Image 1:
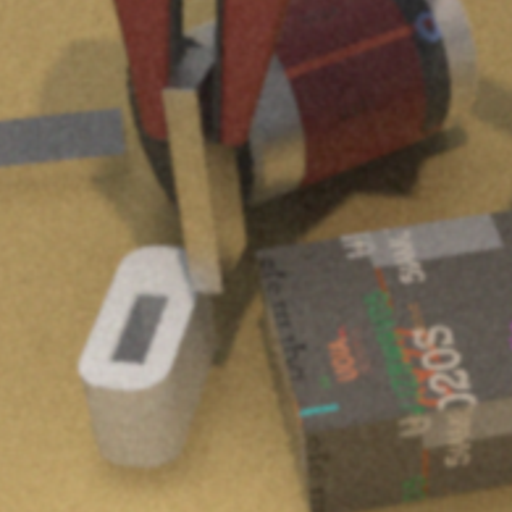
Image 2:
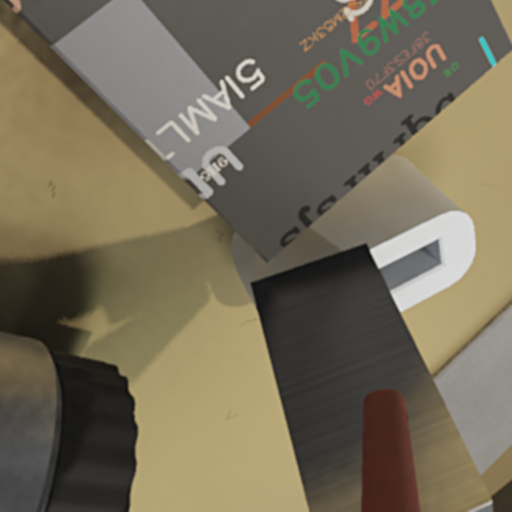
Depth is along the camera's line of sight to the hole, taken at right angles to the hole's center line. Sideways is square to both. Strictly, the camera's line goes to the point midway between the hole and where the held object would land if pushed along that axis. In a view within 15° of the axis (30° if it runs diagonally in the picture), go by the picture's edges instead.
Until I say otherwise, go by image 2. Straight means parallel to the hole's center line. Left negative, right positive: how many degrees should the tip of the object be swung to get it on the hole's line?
-9.8°

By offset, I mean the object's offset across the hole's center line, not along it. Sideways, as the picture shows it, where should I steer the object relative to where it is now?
Further right

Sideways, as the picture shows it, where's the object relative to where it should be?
Too far left

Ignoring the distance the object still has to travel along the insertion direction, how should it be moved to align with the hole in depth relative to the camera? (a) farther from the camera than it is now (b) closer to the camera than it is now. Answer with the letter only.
a
